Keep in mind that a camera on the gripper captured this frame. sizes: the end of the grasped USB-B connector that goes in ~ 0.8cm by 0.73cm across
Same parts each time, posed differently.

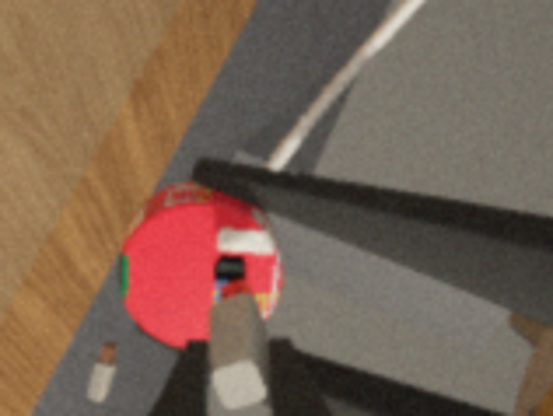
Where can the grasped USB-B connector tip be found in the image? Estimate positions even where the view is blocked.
[237, 295]

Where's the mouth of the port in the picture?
[230, 268]

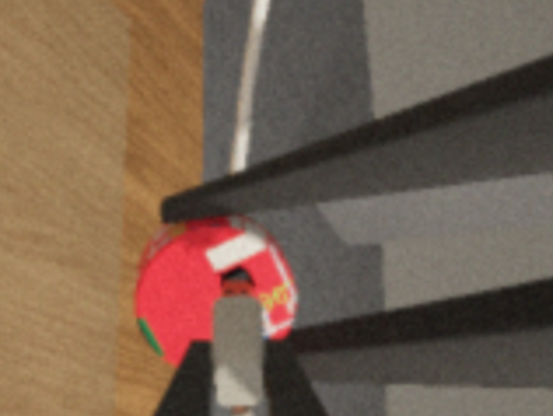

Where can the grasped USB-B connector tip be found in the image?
[237, 295]

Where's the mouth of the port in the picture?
[236, 281]

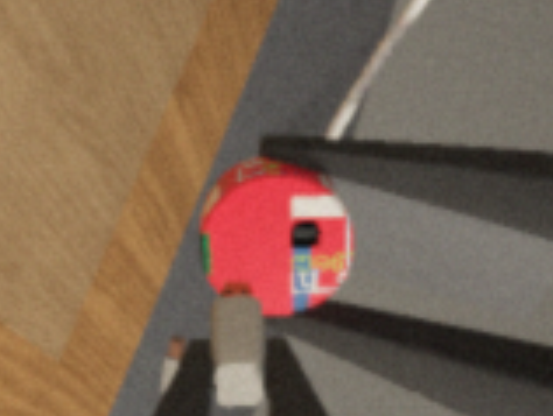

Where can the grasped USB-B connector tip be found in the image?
[237, 295]

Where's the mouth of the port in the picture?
[305, 234]

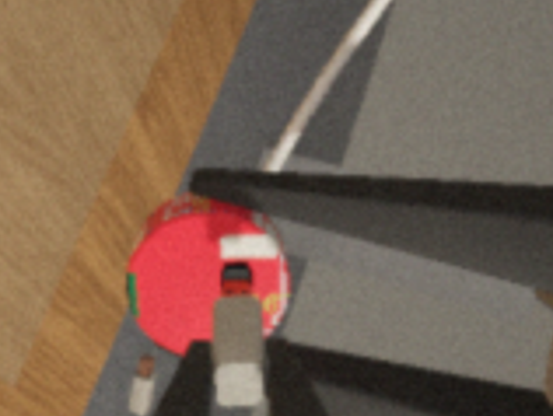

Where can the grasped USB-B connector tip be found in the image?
[237, 295]

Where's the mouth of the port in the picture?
[236, 275]

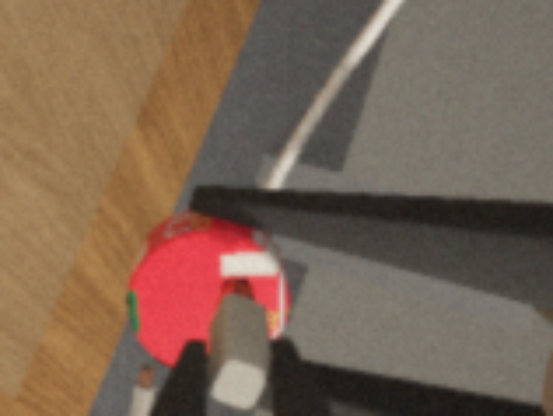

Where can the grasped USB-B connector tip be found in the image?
[237, 295]

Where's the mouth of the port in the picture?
[236, 292]

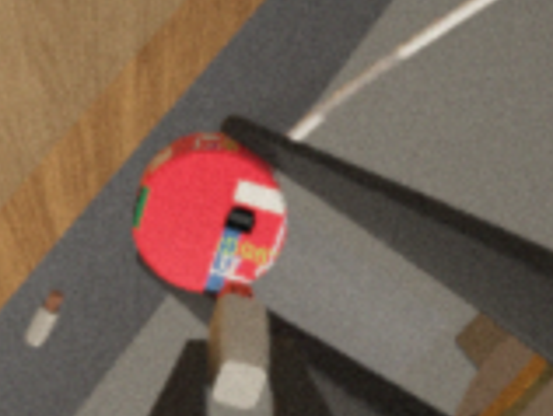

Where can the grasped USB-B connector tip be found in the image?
[236, 295]

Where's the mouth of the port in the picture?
[240, 219]

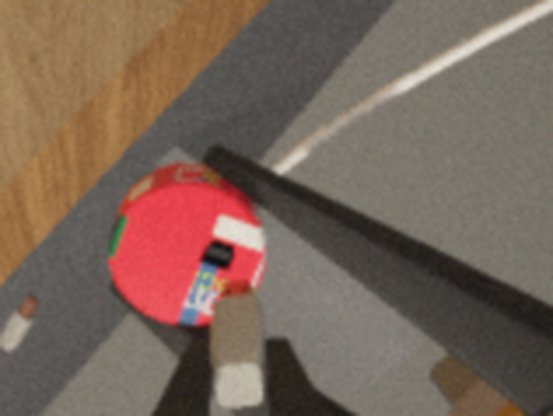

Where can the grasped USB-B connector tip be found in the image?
[238, 294]

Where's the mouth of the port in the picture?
[218, 254]

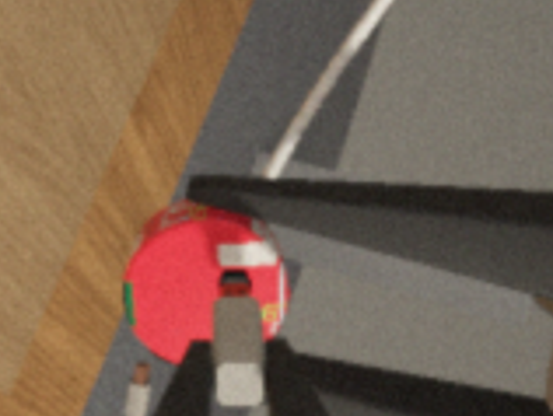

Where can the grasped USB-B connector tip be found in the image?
[235, 296]

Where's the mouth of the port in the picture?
[234, 283]
